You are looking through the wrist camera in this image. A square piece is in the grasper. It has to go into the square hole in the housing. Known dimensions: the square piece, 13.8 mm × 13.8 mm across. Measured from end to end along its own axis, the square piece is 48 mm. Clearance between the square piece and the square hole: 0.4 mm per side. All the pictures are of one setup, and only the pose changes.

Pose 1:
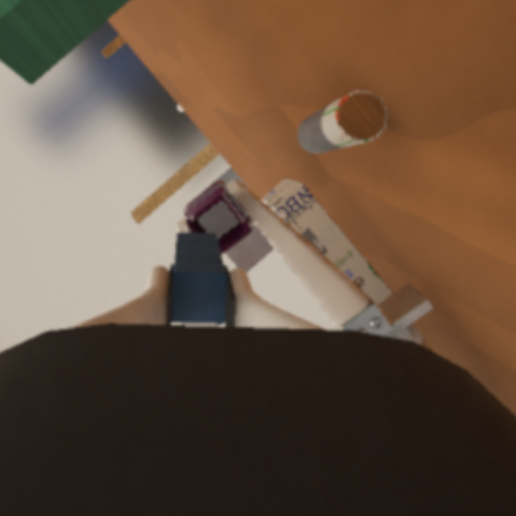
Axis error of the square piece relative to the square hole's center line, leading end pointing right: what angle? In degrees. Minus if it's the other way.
-2
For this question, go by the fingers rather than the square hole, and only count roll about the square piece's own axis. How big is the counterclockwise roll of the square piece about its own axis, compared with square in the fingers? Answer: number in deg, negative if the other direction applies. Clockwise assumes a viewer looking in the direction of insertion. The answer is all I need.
0
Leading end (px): (195, 252)
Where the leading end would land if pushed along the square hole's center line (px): (196, 240)

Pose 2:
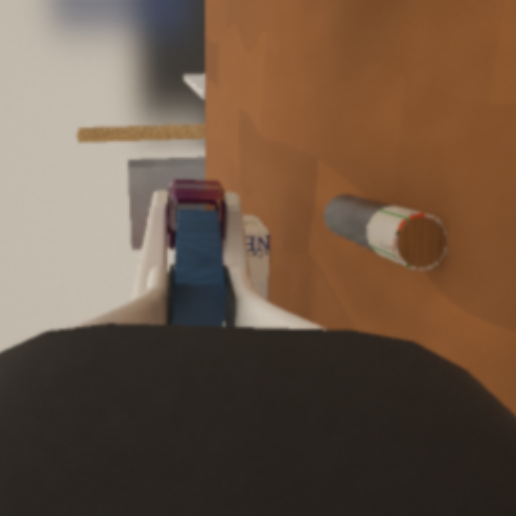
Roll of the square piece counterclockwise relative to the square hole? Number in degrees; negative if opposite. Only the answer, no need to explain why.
0
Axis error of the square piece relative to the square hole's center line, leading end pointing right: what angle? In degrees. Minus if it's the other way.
1
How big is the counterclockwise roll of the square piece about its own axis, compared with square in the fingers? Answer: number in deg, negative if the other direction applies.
0
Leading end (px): (197, 228)
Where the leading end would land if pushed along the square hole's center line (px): (197, 225)

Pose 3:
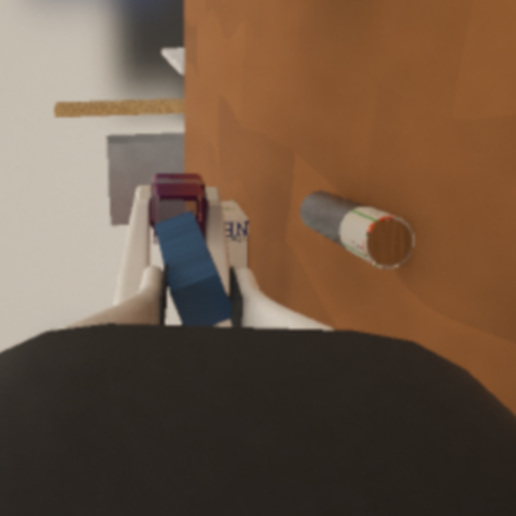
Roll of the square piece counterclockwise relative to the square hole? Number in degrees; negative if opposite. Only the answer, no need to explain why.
22
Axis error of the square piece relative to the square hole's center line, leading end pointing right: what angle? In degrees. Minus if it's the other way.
-5
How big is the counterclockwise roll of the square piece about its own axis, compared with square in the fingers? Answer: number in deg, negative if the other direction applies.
21
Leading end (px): (179, 234)
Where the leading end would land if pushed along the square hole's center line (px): (179, 225)

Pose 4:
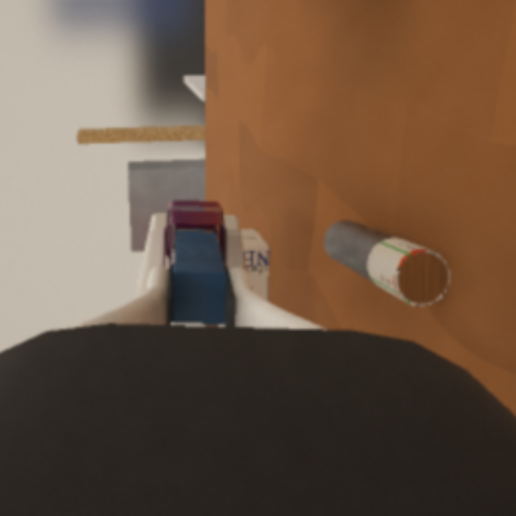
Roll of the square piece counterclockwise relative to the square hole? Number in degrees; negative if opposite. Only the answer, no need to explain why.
0
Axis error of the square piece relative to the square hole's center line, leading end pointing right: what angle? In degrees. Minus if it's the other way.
0
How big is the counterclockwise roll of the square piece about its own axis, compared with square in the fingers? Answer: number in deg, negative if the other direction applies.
0
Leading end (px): (195, 251)
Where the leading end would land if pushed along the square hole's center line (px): (195, 250)

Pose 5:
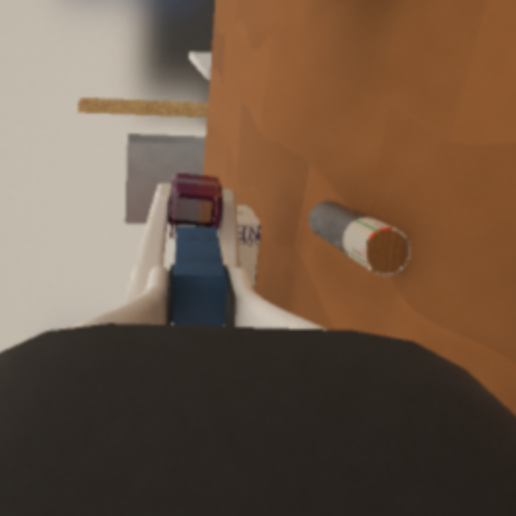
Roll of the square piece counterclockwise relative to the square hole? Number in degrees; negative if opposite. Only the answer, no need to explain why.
4
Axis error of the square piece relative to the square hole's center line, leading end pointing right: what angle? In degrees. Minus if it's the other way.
0
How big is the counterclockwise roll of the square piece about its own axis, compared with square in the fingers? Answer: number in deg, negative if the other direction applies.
0
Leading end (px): (196, 245)
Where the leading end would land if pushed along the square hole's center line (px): (195, 226)

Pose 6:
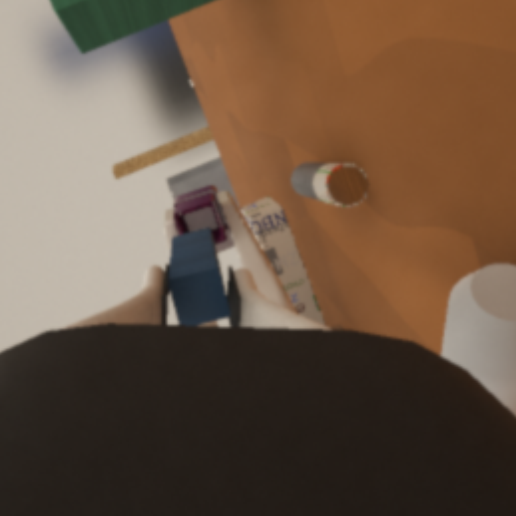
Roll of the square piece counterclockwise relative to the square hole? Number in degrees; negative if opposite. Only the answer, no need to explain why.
-4
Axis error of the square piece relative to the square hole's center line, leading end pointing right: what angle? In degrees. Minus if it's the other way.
-2
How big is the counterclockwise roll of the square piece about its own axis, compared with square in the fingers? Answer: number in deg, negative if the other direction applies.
16
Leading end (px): (195, 251)
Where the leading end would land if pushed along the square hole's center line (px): (198, 221)

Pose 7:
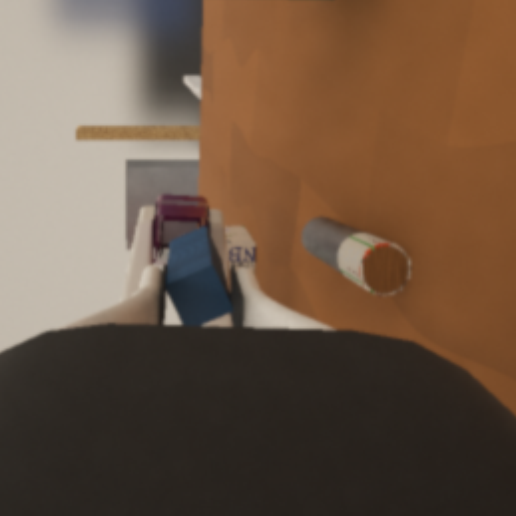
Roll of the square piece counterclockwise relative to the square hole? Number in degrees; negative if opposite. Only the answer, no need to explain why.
28
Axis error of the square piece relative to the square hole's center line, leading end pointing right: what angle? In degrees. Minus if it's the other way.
0
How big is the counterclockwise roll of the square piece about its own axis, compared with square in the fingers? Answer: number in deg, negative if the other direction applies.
26
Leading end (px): (195, 251)
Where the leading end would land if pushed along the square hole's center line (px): (195, 243)

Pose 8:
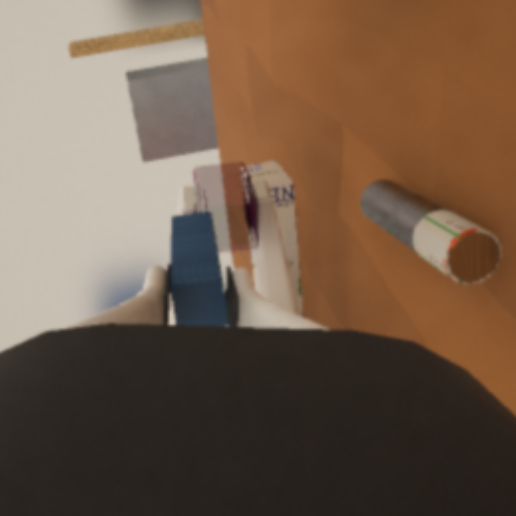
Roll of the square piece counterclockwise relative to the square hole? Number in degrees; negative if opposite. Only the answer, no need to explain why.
1
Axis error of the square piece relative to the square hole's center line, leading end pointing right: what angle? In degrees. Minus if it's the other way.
0
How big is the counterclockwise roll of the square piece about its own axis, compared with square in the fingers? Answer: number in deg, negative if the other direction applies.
9
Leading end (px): (193, 232)
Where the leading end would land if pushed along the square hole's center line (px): (193, 232)
